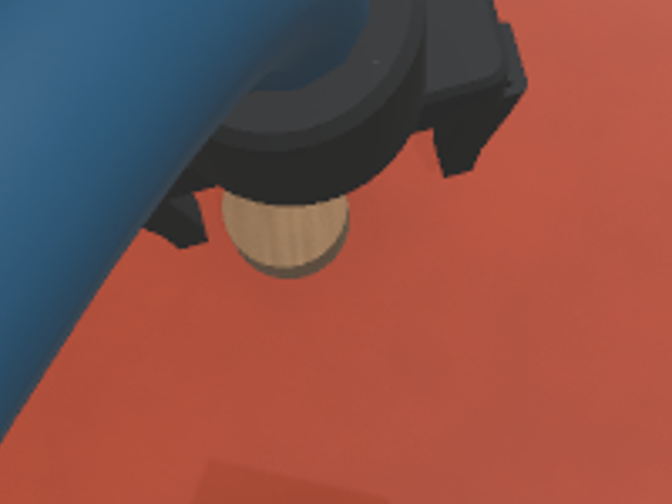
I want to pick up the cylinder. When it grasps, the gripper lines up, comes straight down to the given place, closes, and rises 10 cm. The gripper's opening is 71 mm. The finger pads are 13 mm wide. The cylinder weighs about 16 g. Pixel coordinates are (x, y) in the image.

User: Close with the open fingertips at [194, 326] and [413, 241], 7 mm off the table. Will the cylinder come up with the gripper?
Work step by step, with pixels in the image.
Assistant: Way in: clear.
The fingers overlap it by 17 mm from their tips.
They meet a corner or a slope.
That's too steep for friction to hold.
Answer: No.
